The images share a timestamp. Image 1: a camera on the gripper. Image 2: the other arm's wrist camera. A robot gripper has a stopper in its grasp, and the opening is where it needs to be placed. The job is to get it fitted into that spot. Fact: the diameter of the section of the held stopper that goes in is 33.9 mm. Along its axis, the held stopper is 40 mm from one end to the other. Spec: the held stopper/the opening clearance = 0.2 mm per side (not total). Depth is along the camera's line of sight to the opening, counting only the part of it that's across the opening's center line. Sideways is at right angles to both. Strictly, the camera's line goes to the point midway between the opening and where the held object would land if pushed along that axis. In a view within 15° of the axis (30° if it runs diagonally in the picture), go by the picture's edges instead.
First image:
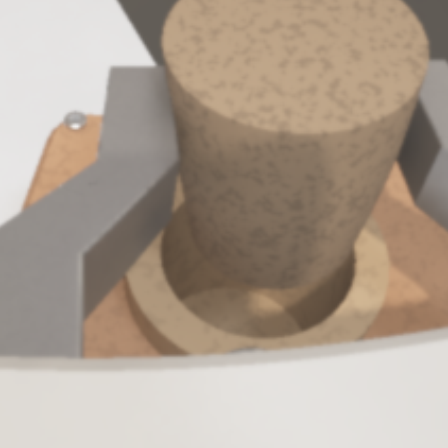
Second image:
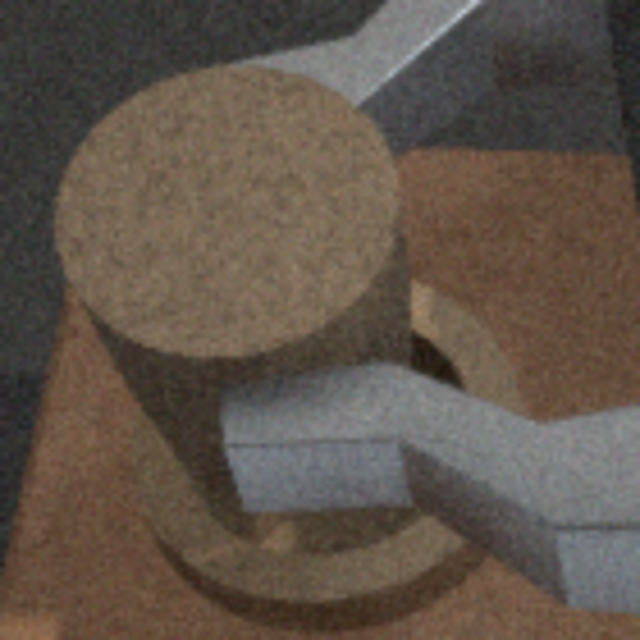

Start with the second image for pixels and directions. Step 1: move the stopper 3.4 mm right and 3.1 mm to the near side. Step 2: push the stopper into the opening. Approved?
Not yet. Tilt the stopper's rear end 4.5 deg to the far side, pivoting on its bottom. Then make that move, and slide it straight in.
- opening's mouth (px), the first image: (259,251)
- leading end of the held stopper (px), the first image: (274,217)
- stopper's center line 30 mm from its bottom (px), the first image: (291,88)
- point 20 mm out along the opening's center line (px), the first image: (279,176)
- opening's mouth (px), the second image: (326,430)
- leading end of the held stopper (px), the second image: (286,394)
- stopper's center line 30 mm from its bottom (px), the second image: (243,257)
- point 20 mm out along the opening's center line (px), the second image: (299,332)
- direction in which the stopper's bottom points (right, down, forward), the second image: [0.02, 0.43, 0.90]
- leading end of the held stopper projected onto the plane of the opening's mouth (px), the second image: (293,417)
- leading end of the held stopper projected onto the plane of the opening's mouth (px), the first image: (270,233)
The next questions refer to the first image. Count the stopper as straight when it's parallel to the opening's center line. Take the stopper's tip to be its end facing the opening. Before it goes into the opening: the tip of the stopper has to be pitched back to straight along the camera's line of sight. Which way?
Toward the lens
